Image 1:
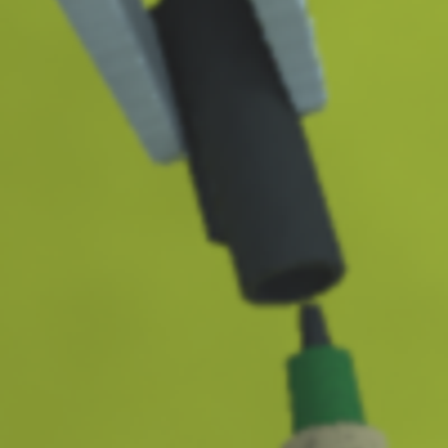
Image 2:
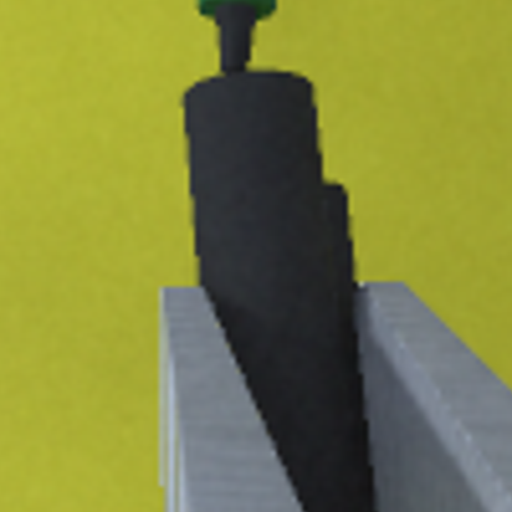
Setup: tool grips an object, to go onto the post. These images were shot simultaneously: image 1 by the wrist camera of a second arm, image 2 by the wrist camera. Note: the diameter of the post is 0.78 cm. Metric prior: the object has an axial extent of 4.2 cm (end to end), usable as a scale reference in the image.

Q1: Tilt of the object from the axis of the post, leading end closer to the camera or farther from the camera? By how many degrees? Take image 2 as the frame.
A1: 0 deg
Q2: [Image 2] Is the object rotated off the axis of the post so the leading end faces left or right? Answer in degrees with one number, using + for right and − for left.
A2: -6
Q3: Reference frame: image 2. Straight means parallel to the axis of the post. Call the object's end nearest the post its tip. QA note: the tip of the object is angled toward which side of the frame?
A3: Left
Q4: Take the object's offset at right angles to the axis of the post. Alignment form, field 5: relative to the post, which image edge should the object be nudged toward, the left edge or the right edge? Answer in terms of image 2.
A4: Left edge
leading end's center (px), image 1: (294, 284)
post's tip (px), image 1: (309, 306)
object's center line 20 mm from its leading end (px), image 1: (249, 128)
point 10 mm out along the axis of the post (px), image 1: (296, 223)
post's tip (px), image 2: (234, 72)
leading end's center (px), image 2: (247, 89)
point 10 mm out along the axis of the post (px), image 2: (231, 177)
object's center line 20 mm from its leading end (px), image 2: (268, 306)
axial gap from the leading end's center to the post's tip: 2.1 mm
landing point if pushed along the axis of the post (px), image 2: (248, 67)
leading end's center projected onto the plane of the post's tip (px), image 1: (297, 302)
